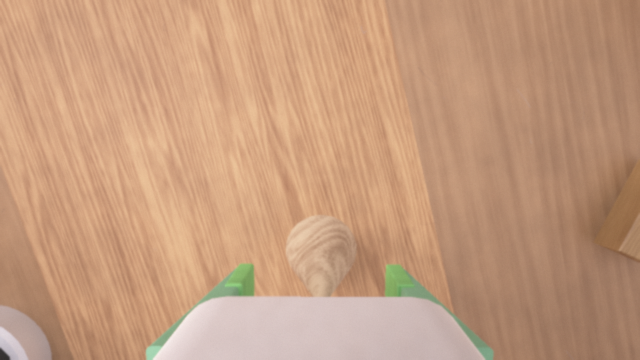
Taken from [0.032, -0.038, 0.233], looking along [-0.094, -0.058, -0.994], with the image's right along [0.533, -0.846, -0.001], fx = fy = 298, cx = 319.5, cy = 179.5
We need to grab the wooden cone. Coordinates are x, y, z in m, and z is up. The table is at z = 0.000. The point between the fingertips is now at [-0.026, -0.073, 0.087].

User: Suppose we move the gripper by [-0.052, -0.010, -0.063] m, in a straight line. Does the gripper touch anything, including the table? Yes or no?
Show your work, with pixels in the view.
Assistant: Path of the gripper's tip: [319, 279] to [294, 306]
Height above the table: 0.087 m to 0.024 m
Nothing is in the way.
Answer: No

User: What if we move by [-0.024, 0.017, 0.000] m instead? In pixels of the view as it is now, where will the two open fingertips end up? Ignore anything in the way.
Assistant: [202, 299] and [331, 300]
